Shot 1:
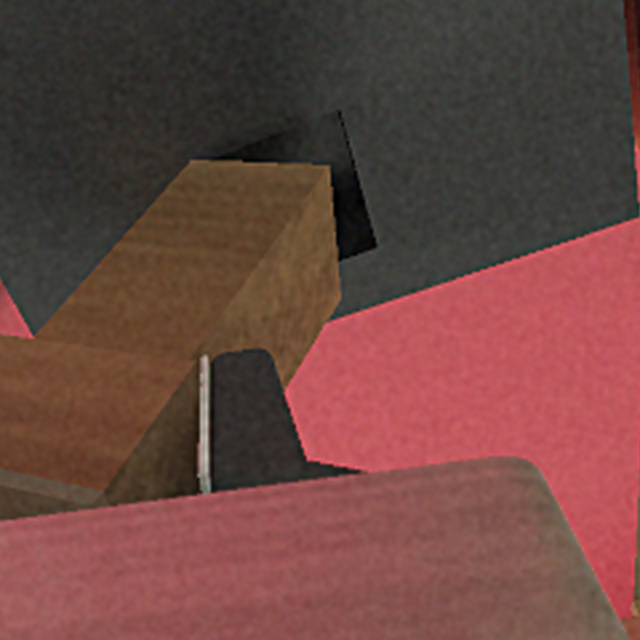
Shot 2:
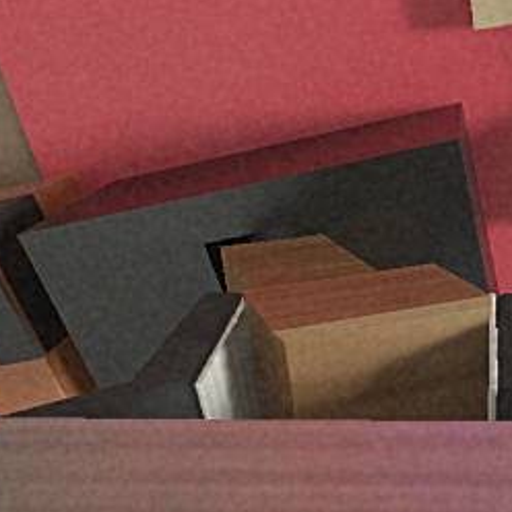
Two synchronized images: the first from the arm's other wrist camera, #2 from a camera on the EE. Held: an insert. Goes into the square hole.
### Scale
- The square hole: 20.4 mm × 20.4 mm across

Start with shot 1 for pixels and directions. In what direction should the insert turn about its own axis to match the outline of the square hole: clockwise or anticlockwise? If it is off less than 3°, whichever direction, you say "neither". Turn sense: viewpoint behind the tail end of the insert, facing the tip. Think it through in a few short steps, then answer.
Across its tip, its midline runs from (204, 226) to (335, 235)
Matched to the square hole, that would run from (208, 238) to (332, 222)
So it's rolled about 12° clockwise
So: anticlockwise

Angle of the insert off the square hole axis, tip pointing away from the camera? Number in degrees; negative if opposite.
-4

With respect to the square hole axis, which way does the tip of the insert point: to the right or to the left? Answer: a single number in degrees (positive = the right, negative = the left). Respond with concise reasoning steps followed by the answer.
Tip at (268, 230)
50 mm back along its center line: (83, 481)
If it were straight, that would be at (296, 454)
The difference has a component of 222.5 px to the left
At about 9.83 px/mm, that's 222.5 / 9.83 = 22.6 mm
Its tail end leans asin(22.6 / 50) = 27° that way, so its tip points to the right
So: +27

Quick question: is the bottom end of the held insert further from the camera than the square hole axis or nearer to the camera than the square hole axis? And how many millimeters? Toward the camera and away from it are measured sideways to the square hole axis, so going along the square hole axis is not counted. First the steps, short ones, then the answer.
Shot 1: tip at (268, 230), square hole at (288, 208)
Shot 2: tip at (279, 290), square hole at (270, 282)
Let g be the gap along the axis, d the offset away from shot 1's camera, and s the offset to the right in shot 1
s ≈ -3.1 mm
In shot 1 it looks 2.3 mm out along the axis: 0.4 g + 0.92 d + 0.03 s = 2.3
In shot 2 it looks 0.3 mm out along the axis: 0.43 g - 0.69 d + 0.58 s = 0.3
Solving: g = 5.3 mm, d = 0.3 mm
So: further, 0.3 mm
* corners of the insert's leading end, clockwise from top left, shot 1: (191, 160), (329, 165), (341, 298), (216, 285)
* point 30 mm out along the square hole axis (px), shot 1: (306, 315)
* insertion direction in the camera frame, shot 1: [0.01, -0.67, 0.74]
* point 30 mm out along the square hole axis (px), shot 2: (226, 347)
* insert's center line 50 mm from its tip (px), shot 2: (364, 382)
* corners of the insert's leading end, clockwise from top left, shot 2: (220, 246), (323, 234), (333, 329), (236, 345)
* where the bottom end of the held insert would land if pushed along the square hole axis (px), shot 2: (285, 280)
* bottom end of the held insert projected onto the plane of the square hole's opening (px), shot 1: (265, 214)
